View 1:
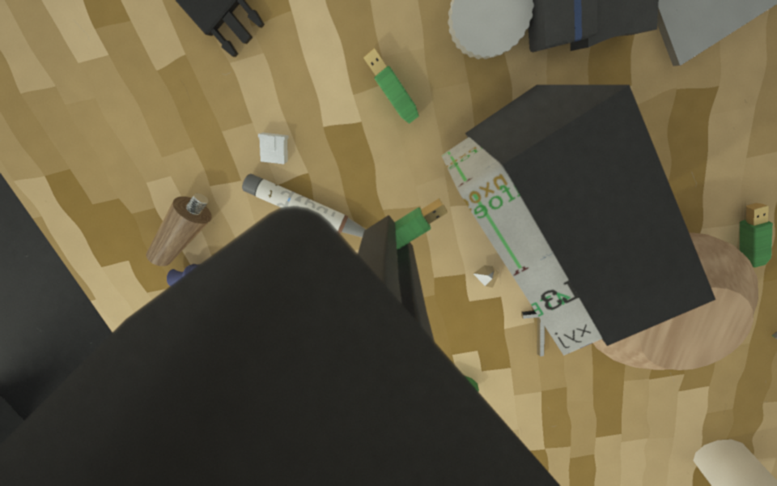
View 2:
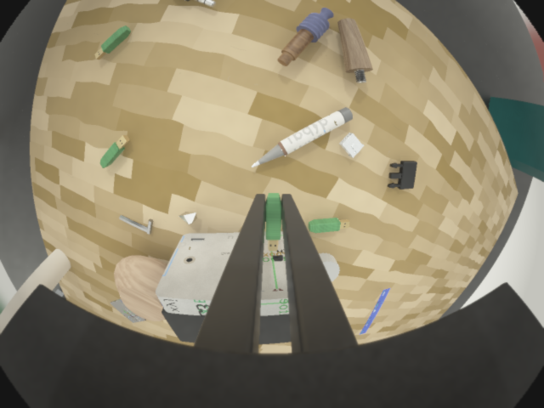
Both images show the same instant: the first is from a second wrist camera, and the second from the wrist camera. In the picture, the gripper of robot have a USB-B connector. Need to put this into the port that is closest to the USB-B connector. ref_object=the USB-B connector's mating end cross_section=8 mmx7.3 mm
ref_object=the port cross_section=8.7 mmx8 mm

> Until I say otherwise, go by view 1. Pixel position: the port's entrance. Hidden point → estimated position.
(458, 186)

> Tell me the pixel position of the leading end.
(444, 206)

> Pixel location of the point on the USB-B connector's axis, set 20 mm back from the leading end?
(413, 225)

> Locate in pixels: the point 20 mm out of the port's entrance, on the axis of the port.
(426, 206)

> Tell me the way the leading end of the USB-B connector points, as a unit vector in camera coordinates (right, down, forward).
[0.82, -0.51, -0.26]

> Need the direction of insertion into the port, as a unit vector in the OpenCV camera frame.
[0.82, -0.51, -0.27]

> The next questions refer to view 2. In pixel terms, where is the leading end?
(272, 248)

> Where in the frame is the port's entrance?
(278, 258)

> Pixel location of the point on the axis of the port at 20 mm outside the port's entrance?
(278, 238)

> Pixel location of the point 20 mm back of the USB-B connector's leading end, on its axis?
(273, 226)

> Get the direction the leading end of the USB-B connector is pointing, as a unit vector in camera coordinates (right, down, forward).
[-0.01, 0.91, 0.41]

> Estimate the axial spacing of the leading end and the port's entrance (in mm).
11.9 mm

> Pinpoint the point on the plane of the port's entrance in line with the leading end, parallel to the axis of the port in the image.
(272, 260)

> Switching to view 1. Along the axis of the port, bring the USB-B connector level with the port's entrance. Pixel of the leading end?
(463, 193)

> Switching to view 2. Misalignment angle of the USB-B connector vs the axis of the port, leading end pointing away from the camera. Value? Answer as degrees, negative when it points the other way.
1

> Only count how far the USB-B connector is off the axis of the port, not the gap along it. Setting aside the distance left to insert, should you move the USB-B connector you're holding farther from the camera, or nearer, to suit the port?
Farther

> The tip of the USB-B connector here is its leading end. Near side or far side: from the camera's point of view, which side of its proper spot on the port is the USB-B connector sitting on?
Near side
